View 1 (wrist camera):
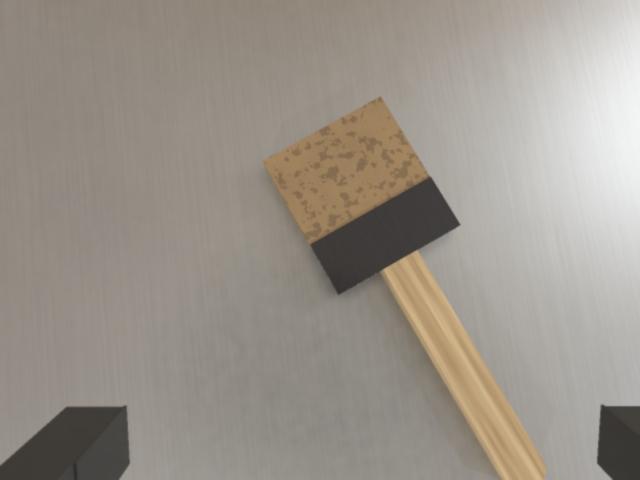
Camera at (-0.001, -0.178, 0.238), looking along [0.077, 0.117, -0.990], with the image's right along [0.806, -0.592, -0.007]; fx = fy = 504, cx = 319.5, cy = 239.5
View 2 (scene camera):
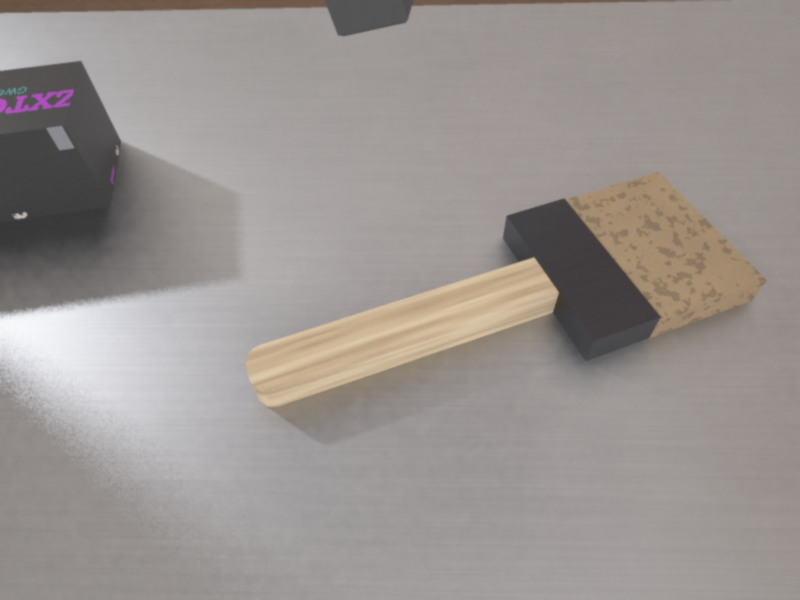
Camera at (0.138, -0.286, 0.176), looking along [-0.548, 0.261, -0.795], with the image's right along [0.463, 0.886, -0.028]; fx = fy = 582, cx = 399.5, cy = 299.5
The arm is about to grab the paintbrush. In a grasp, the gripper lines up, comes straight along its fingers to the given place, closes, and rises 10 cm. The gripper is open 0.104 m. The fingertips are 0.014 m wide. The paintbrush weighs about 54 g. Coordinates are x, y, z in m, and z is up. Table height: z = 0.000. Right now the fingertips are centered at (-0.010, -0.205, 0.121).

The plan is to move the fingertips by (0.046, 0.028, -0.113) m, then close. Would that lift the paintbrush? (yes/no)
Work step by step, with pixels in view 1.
Open fingertips: (274, 260) and (501, 260)
Their height above the table: 0.008 m
Way in: clear.
The fingers overlap it by 0.007 m from their tips.
Width at the pads: 0.052 m
Once gripped, the pads press on it about 25° from head-on.
Weight: about 54 g
Center of mass: (393, 253)
The pads can hold that.
Answer: yes
